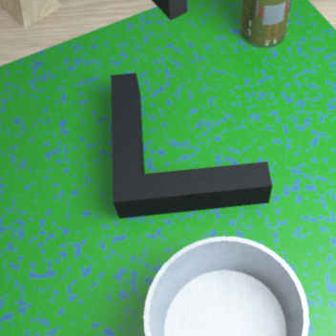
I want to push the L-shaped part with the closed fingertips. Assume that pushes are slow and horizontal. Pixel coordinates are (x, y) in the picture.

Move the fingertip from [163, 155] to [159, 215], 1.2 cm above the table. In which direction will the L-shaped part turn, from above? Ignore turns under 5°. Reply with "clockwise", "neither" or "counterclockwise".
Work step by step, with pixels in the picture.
In the picture, it goes mostly down.
The center of mass is at [162, 162].
The push's line passes through the center of mass.
Pushing down, through the center of mass, slides it with almost no turn.
Answer: neither
